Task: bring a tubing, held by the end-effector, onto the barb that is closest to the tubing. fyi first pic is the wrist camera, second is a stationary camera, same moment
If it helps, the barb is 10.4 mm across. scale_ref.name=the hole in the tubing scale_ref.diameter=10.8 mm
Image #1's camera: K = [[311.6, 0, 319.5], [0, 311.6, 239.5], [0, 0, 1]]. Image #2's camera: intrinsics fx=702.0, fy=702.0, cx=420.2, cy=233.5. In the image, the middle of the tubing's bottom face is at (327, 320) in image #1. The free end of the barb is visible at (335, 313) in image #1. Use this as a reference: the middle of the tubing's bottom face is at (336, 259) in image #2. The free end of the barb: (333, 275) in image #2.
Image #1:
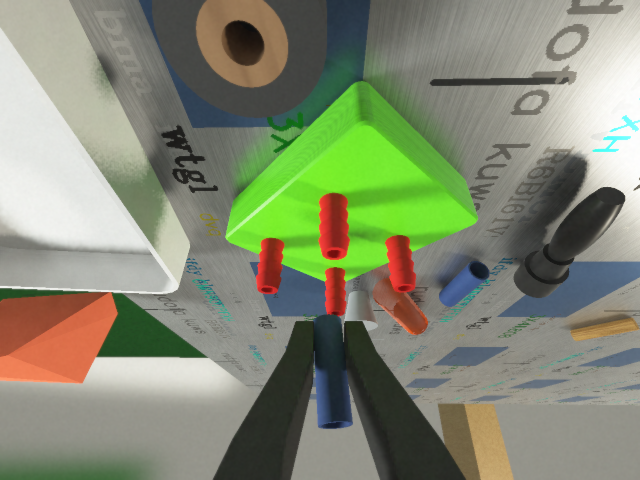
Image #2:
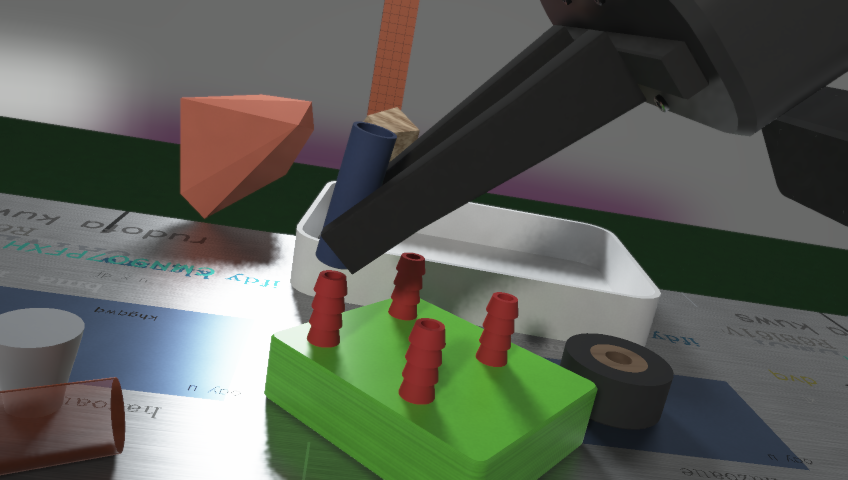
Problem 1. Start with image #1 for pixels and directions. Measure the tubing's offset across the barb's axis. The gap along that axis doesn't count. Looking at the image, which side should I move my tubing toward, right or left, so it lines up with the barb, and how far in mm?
Right, 4.1 mm

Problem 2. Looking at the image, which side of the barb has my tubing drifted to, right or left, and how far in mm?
Left, 4.1 mm

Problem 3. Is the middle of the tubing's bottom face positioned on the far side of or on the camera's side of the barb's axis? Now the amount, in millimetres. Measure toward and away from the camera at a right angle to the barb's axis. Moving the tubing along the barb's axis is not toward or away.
camera's side, 0.3 mm

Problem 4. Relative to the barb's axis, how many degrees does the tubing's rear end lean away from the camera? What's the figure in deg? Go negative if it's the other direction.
-8

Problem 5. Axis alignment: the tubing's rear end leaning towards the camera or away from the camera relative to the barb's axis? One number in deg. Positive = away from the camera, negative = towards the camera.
-8
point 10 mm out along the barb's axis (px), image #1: (336, 334)
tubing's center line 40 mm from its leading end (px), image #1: (334, 418)
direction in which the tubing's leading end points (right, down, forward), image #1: [-0.06, -0.75, 0.66]
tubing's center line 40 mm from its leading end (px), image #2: (373, 137)
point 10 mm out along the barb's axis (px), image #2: (337, 244)
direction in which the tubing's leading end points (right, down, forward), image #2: [-0.31, 0.89, 0.34]
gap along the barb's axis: 3.6 mm
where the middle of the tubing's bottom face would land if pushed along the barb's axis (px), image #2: (334, 270)
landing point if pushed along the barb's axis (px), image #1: (327, 313)

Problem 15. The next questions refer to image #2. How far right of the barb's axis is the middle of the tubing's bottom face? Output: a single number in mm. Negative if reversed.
0.2

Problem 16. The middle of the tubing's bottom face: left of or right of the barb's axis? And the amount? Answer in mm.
right, 0.2 mm

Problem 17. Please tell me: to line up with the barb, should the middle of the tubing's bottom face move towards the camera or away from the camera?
towards

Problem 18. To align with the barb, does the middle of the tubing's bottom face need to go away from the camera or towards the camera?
towards

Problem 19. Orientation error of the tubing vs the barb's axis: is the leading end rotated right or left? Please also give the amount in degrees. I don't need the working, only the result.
left, 8°

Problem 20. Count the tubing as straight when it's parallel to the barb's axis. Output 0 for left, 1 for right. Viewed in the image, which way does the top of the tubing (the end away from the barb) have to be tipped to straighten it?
0
